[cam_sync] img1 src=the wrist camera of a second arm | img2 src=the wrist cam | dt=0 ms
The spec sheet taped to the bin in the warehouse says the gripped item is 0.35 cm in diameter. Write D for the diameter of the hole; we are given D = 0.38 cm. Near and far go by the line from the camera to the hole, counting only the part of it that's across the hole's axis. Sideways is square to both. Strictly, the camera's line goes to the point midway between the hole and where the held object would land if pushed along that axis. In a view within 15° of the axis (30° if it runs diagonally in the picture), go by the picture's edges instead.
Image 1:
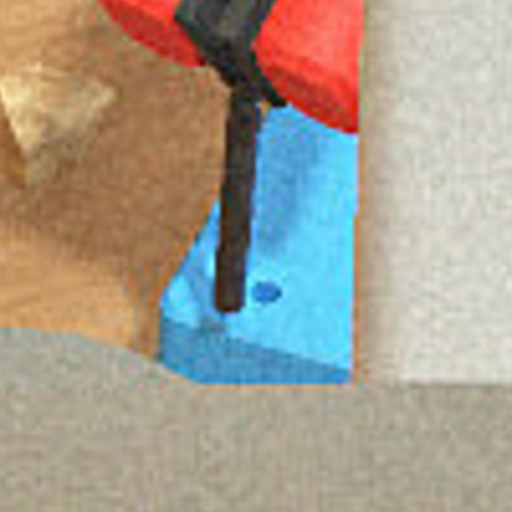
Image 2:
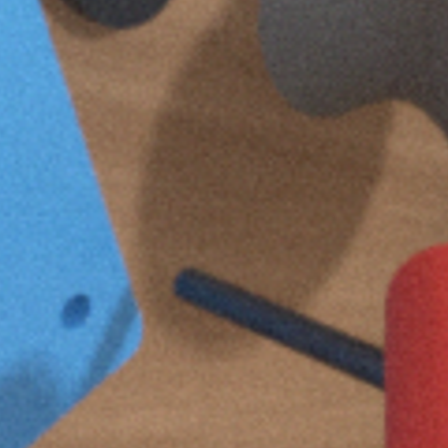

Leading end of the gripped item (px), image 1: (228, 306)
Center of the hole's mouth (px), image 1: (263, 291)
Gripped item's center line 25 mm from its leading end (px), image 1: (243, 122)
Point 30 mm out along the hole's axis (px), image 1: (283, 74)
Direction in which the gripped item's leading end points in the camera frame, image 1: [-0.06, 0.79, 0.61]
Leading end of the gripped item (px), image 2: (183, 281)
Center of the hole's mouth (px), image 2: (76, 313)
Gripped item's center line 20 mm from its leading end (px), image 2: (339, 350)
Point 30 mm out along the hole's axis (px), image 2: (313, 429)
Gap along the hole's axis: 5.1 mm
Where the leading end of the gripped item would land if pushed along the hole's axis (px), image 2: (147, 265)
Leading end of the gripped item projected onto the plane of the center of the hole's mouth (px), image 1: (225, 341)
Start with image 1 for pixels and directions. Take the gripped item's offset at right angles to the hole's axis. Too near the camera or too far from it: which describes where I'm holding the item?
Too near the camera.
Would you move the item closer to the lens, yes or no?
No
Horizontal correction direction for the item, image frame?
right
